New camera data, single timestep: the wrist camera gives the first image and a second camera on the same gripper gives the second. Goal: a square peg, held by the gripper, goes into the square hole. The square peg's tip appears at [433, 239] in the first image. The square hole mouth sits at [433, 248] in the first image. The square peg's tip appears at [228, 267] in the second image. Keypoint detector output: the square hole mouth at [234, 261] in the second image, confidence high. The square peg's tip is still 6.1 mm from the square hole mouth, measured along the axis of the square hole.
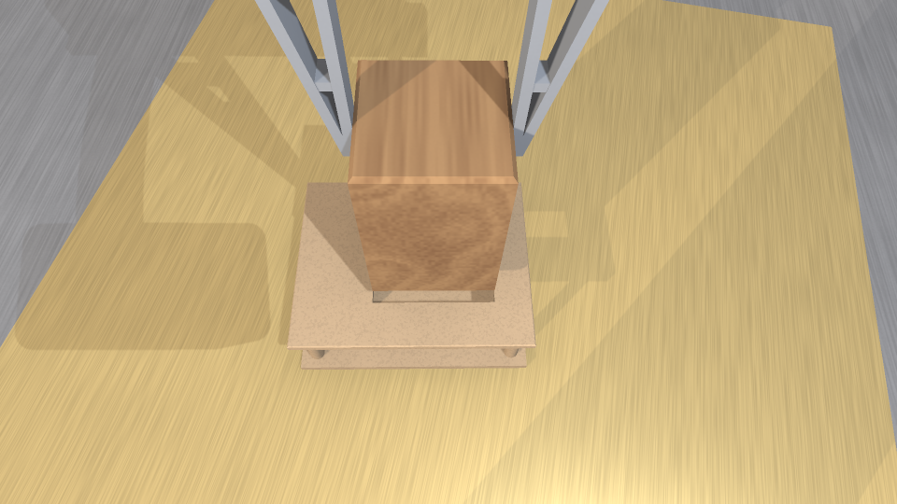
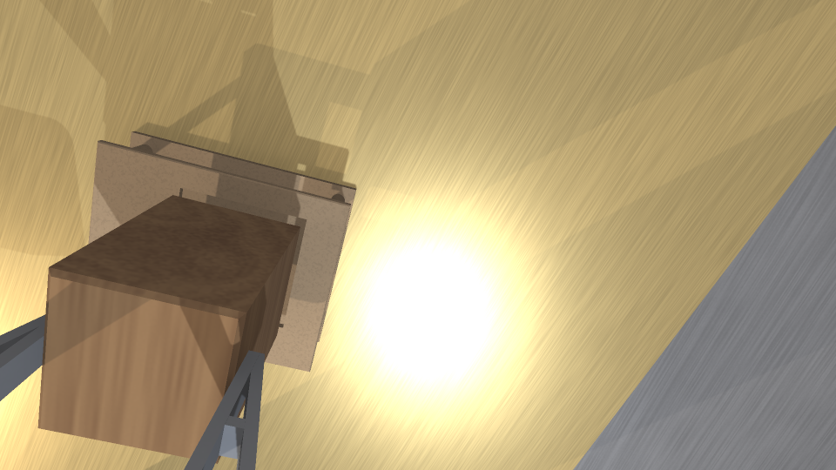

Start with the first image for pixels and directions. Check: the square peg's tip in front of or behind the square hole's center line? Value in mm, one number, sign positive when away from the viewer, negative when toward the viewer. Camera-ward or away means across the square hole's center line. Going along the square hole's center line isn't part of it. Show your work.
The first image: tip at [433, 239], square hole at [433, 248]
The second image: tip at [228, 267], square hole at [234, 261]
Let g be the gap along the axis, d the offset away from the first image's camera, and s the offset to the right in the first image
s ≈ 0.0 mm
In the first image it looks 3.2 mm out along the axis: 0.48 g + 0.88 d = 3.2
In the second image it looks 2.5 mm out along the axis: 0.46 g - 0.8 d - 0.4 s = 2.5
Solving: g = 6.0 mm, d = 0.3 mm
Final answer: 0.3

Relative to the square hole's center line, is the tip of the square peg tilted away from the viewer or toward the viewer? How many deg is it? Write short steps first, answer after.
Tip at [433, 239]
50 mm back along its center line: [433, 146]
If it were straight, that would be at [433, 146]
The difference has a component of 0.0 px away from the viewer
At about 2.98 px/mm, that's 0.0 / 2.98 = 0.0 mm
Its tail end leans asin(0.0 / 50) = 0° that way
Final answer: 0 deg

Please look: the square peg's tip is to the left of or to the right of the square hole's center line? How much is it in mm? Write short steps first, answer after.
Tip at [433, 239], square hole at [433, 248]
Gap along the axis ≈ 6.1 mm
Pushed straight in, it lands at [433, 247]
Its miss has a component of 0.1 px to the right
Scale that way ≈ 2.84 px/mm
Offset = 0.1 / 2.84 = 0.0 mm
Final answer: 0.0 mm
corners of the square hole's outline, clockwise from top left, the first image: [377, 200], [488, 200], [494, 302], [372, 302]
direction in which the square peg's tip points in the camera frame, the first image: [-0.02, 0.47, 0.88]
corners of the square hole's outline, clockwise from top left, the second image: [180, 187], [306, 219], [283, 327], [164, 300]
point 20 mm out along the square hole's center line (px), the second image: [213, 285]
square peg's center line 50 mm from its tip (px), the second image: [161, 345]
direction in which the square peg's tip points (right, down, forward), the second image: [-0.02, -0.31, 0.95]
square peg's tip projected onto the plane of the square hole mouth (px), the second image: [234, 260]
